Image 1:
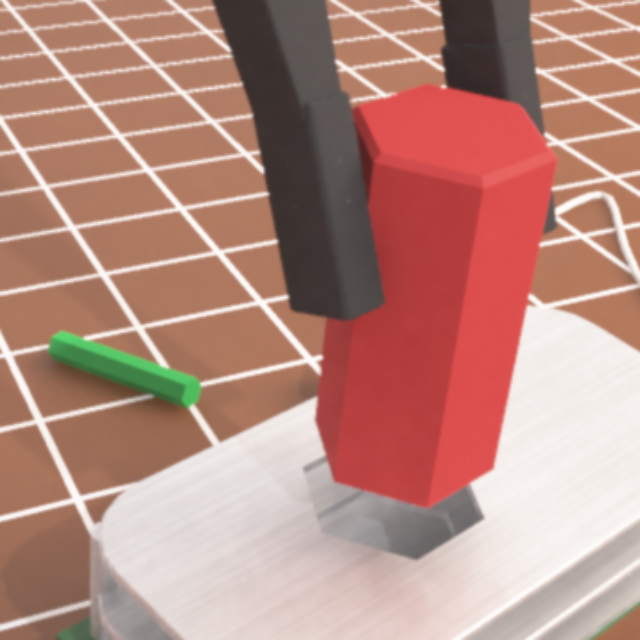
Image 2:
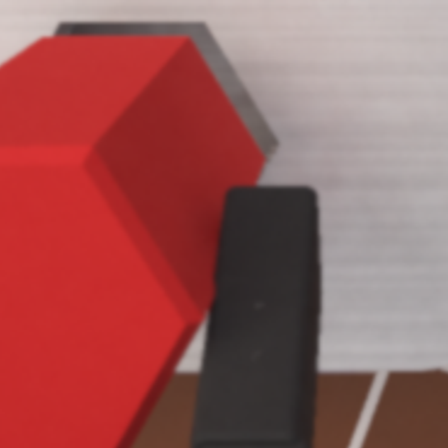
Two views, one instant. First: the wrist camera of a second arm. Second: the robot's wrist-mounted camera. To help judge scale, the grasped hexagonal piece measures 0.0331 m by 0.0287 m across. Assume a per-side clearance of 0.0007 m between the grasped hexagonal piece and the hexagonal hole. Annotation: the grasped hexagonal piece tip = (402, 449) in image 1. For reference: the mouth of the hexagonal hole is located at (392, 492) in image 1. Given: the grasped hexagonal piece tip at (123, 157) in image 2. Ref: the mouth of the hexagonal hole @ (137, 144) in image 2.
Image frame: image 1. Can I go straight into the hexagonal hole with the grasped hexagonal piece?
Yes. It's lined up and straight, so slide it straight in.
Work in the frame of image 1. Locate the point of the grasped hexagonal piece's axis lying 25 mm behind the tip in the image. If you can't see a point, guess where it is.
(420, 335)
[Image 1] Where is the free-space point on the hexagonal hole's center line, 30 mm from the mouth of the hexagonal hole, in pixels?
(413, 360)
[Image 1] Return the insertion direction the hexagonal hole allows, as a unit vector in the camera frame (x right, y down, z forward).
[-0.11, 0.83, 0.54]
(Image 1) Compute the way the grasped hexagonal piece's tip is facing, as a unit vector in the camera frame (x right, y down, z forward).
[-0.11, 0.83, 0.54]
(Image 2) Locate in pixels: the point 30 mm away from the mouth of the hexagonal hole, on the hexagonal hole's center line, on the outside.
(93, 201)
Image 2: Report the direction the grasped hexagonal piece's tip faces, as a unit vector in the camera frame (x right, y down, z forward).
[-0.01, -0.25, 0.97]
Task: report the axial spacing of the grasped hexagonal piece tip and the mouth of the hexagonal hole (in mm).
10.7
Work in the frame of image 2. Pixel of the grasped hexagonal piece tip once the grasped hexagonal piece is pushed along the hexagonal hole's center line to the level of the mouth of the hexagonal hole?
(137, 138)
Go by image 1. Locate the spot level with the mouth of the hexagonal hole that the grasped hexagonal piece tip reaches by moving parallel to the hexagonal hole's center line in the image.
(395, 494)
